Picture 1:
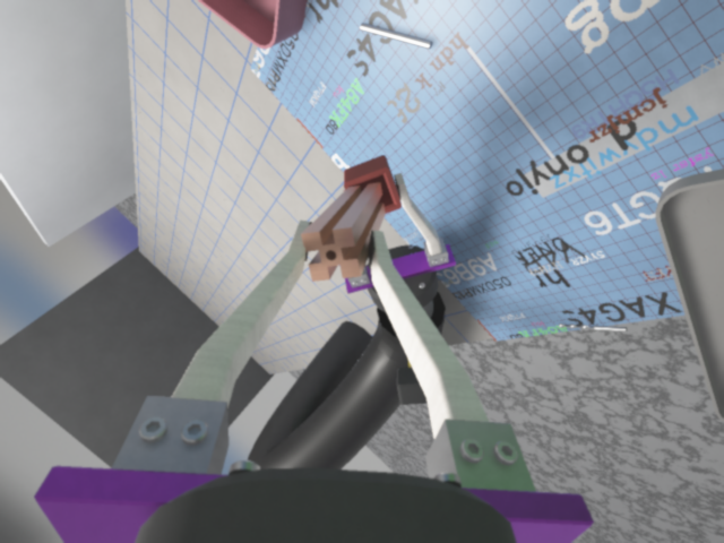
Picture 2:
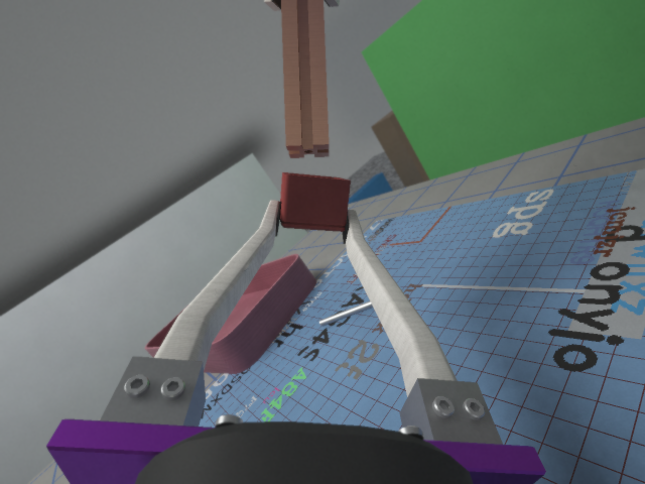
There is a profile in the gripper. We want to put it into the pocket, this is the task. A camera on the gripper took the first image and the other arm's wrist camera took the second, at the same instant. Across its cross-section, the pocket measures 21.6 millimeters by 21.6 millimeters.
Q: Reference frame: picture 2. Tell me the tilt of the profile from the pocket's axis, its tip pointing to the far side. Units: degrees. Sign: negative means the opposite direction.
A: -15.4
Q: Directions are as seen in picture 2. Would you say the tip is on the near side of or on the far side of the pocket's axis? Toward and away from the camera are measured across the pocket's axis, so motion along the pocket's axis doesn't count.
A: far side
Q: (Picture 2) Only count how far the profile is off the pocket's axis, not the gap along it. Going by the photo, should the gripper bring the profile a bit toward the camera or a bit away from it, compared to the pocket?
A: A bit toward the camera, 3.1 mm.
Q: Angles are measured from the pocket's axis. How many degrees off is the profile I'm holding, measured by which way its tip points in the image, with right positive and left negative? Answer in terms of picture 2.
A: 7.0°
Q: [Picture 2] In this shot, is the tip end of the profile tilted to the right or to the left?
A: It's tilted to the right.
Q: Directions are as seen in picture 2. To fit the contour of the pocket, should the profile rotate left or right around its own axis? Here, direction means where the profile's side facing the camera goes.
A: right
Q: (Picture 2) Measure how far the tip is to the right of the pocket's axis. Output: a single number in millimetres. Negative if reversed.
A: -3.9
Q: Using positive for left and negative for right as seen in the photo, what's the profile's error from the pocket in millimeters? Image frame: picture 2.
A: +3.9 mm
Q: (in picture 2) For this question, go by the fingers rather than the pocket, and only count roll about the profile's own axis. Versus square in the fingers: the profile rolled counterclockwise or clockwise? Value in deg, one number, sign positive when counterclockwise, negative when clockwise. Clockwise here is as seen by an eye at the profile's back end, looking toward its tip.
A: +19.5
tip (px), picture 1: (367, 200)
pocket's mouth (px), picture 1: (373, 196)
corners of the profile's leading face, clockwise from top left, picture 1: (348, 187), (380, 182), (385, 214), (354, 218)
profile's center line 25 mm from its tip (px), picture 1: (360, 210)
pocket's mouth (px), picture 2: (314, 176)
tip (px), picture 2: (308, 151)
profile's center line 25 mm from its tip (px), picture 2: (306, 101)
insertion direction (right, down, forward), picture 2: [-0.10, 0.97, 0.22]
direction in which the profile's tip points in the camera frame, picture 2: [0.04, 1.00, -0.04]
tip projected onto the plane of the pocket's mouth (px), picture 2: (306, 175)
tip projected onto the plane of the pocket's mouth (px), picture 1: (366, 193)
